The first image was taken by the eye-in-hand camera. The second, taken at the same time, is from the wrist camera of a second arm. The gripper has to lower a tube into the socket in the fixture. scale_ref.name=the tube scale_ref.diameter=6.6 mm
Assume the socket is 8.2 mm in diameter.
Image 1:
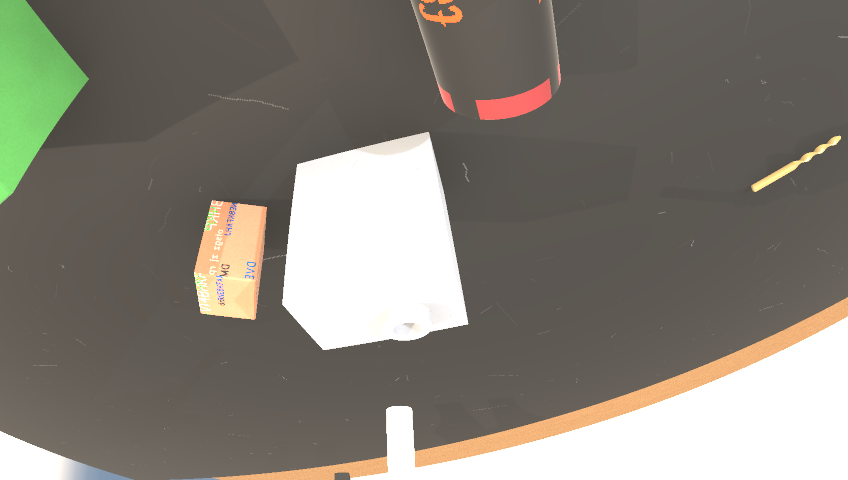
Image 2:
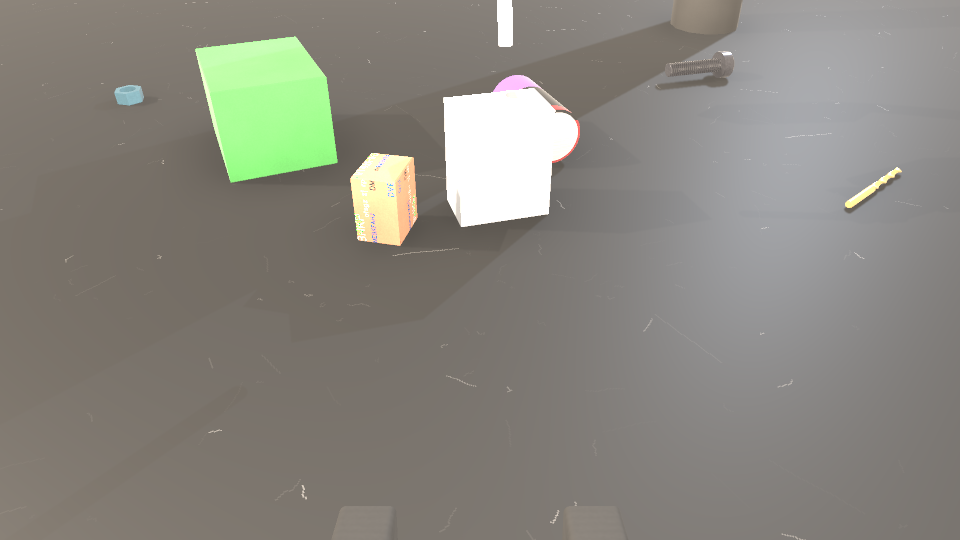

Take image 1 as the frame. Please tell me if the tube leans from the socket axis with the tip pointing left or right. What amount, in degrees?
3° right

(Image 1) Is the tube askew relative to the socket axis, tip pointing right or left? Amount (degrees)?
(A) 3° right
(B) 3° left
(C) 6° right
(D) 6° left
A
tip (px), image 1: (399, 409)
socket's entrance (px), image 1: (407, 329)
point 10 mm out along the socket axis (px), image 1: (410, 362)
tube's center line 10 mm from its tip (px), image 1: (400, 447)
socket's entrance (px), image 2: (513, 94)
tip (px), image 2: (505, 44)
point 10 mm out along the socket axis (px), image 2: (514, 74)
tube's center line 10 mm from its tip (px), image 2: (505, 22)
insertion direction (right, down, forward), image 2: [0.00, 0.82, 0.57]
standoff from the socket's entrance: 23.5 mm
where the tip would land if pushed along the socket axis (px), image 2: (504, 94)
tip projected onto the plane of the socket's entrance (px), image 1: (392, 329)

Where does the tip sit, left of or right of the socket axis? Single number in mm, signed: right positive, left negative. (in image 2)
-4.3

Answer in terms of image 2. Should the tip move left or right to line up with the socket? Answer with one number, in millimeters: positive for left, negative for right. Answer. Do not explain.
-4.3

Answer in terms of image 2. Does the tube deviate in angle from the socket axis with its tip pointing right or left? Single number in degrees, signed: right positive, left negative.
3
